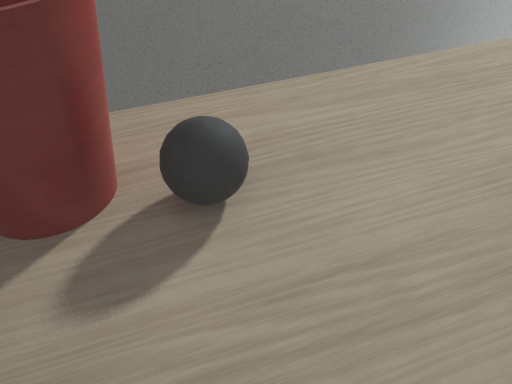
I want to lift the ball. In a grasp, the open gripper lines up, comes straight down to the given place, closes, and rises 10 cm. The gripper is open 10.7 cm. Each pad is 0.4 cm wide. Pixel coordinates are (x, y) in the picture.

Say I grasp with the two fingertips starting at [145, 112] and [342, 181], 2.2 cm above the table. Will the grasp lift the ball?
No.
